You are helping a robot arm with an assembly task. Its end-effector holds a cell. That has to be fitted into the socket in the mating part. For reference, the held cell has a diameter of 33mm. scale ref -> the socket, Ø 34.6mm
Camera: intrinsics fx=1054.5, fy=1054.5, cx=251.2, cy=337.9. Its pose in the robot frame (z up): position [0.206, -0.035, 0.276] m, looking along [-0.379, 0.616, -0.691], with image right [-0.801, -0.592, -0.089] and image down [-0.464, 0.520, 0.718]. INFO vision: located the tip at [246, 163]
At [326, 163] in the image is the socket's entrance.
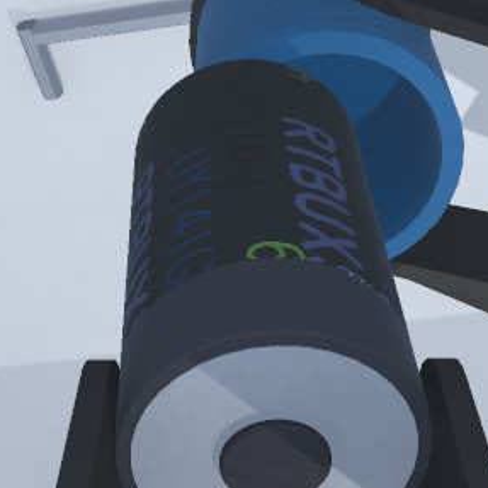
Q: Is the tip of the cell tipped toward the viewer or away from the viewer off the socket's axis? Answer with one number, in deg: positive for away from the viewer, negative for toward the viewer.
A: -0.8
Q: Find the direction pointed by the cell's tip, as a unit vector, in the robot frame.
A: [0.04, 0.18, -0.98]
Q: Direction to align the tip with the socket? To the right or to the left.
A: right
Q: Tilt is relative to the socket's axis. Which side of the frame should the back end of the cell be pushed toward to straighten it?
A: Left
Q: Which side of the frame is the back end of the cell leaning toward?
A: Right
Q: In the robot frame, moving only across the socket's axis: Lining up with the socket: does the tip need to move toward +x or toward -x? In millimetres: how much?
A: 10 mm -x
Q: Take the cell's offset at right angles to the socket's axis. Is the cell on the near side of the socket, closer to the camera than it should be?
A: Yes
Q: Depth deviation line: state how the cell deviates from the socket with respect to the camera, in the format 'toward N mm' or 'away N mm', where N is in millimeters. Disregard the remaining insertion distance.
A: toward 2 mm
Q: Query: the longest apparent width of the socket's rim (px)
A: 233
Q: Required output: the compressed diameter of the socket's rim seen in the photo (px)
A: 204
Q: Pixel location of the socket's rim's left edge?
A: [211, 173]
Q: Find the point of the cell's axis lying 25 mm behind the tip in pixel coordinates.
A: [255, 259]
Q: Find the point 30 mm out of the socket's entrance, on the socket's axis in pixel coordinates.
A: [342, 279]
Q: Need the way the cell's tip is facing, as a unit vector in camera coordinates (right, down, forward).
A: [-0.05, -0.63, 0.78]
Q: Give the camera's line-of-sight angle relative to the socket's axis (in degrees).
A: 29.3
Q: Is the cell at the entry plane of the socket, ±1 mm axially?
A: yes
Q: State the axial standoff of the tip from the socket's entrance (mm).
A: 1
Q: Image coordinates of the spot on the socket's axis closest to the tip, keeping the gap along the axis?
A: [326, 166]
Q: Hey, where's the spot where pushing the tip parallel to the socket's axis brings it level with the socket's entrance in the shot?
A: [246, 160]
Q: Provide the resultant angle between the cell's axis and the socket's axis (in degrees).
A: 2.3
